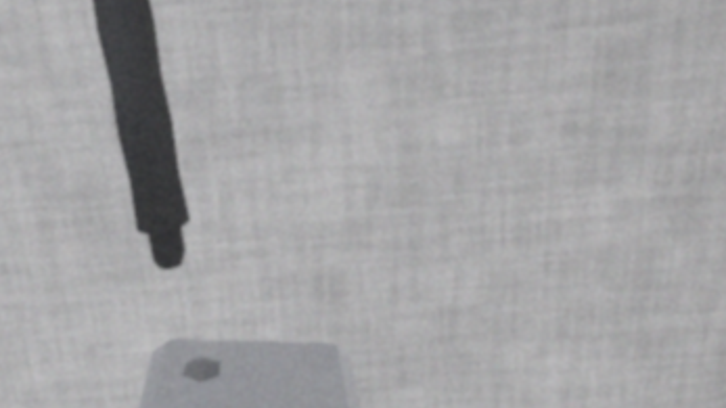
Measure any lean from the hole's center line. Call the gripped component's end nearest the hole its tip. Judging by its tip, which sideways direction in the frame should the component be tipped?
Left

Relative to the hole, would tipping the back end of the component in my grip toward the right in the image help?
Yes

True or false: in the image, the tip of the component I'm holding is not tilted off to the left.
True

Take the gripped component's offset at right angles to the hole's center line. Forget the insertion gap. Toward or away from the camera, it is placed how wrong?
Too far away from the camera

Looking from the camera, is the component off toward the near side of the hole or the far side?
Far side

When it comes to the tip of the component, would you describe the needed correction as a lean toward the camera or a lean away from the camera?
Away

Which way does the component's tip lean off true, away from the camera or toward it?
Toward

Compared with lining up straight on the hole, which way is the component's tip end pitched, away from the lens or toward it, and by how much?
Toward the lens, 7°

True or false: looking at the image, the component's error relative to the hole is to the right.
False

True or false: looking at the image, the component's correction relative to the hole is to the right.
True

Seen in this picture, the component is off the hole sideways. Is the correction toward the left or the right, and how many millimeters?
Toward the right, 3.1 mm
